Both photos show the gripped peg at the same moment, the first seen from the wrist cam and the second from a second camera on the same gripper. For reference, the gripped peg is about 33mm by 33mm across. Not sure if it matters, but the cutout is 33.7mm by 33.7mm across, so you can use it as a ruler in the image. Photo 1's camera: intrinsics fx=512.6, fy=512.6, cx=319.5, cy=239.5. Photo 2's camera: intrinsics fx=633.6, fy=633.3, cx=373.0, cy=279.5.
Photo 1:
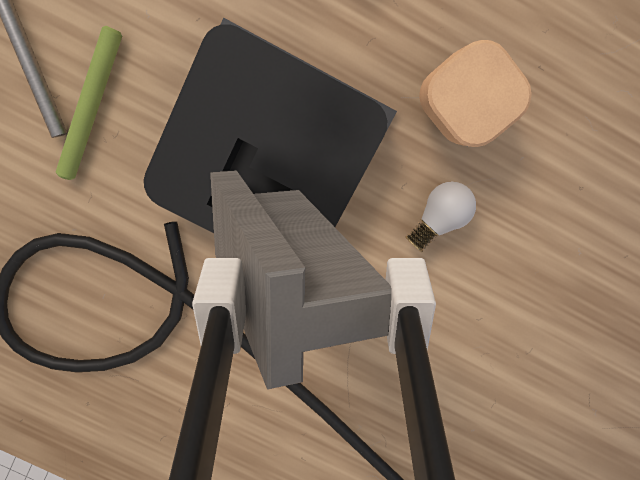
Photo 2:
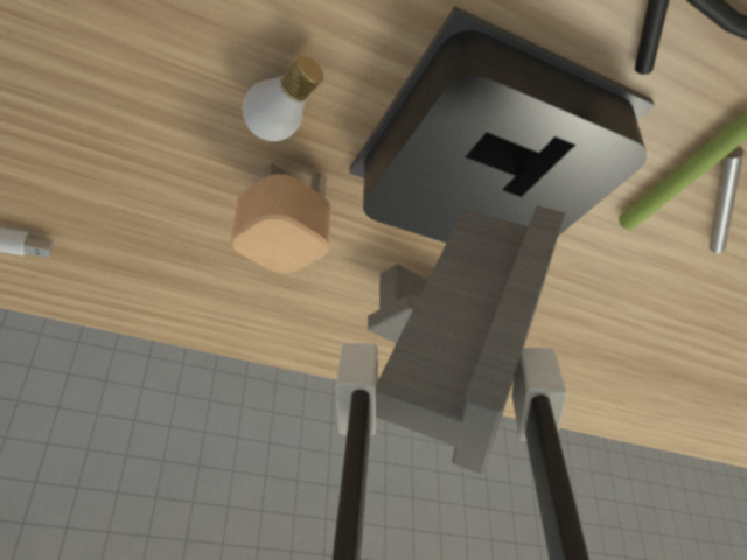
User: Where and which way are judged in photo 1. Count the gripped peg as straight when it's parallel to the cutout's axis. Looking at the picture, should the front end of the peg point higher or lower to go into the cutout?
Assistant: lower

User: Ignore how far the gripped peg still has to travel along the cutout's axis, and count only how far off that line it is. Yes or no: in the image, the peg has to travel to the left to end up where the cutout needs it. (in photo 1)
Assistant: Yes

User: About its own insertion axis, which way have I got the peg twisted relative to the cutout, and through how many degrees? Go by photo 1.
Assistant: Counterclockwise, through 27 degrees.

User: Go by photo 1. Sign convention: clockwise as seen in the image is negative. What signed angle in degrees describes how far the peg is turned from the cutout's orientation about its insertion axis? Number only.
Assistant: 27

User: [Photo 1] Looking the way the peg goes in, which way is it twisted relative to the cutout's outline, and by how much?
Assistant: Counterclockwise, 27°

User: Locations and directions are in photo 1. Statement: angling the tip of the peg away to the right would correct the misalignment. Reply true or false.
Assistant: true

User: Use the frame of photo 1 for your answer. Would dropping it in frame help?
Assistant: No
